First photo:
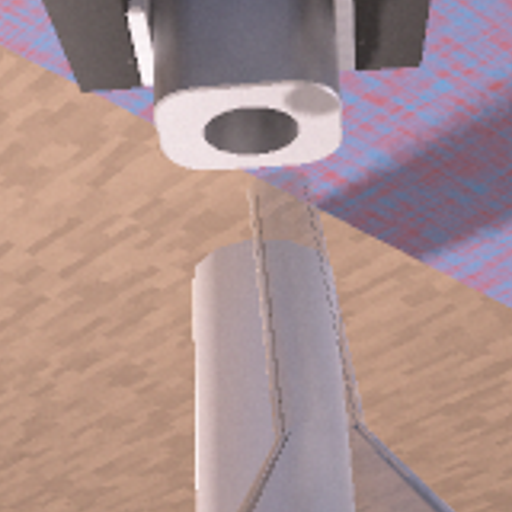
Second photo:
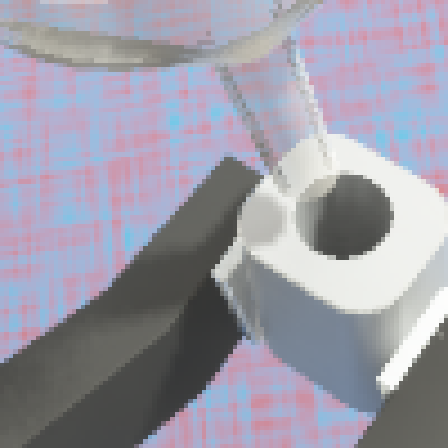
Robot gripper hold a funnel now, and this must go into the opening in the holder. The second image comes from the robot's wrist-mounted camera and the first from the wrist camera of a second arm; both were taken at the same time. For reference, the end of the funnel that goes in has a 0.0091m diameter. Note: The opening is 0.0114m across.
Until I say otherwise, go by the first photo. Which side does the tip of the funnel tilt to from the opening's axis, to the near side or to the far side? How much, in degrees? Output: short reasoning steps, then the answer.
If it were straight, the funnel would be seen about 63° from end-on
It's seen about 58° from end-on
Its back end leans 63 - 58 = 5° to the near side, so its tip points to the far side
So: far side, 5°
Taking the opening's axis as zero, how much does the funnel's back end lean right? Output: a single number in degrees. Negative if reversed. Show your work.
Tip at [280, 189]
30 mm back along its center line: [322, 442]
If it were straight, that would be at [296, 454]
The difference has a component of 25.8 px right
At about 10.04 px/mm, that's 25.8 / 10.04 = 2.6 mm
Its back end leans asin(2.6 / 30) = 5° that way, so its tip points left
So: 5
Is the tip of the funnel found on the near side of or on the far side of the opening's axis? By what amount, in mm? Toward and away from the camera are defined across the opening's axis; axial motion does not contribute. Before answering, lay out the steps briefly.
The first photo: tip at [280, 189], opening at [251, 131]
The second photo: tip at [306, 172], opening at [343, 215]
Let g be the gap along the axis, d the offset away from the first photo's camera, and s the offset to the right in the first photo
s ≈ 3.0 mm
In the first photo it looks 6.6 mm out along the axis: 0.87 g + 0.5 d - 0.01 s = 6.6
In the second photo it looks -3.3 mm across the axis (right is positive): 0.72 d - 0.69 s = -3.3
Solving: g = 8.6 mm, d = -1.7 mm
So: near side, 1.7 mm
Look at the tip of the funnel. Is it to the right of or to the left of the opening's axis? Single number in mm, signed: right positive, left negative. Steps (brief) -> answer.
Tip at [280, 189], opening at [251, 131]
Gap along the axis ≈ 8.6 mm
Pushed straight in, it lands at [276, 122]
Its miss has a component of 25.4 px right
Scale that way ≈ 8.59 px/mm
Offset = 25.4 / 8.59 = 3.0 mm
So: 3.0
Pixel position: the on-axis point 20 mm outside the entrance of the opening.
[259, 290]
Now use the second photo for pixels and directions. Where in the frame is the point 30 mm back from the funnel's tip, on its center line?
[240, 23]
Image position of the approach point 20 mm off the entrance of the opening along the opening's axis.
[327, 120]
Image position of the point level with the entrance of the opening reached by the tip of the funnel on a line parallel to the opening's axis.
[313, 212]
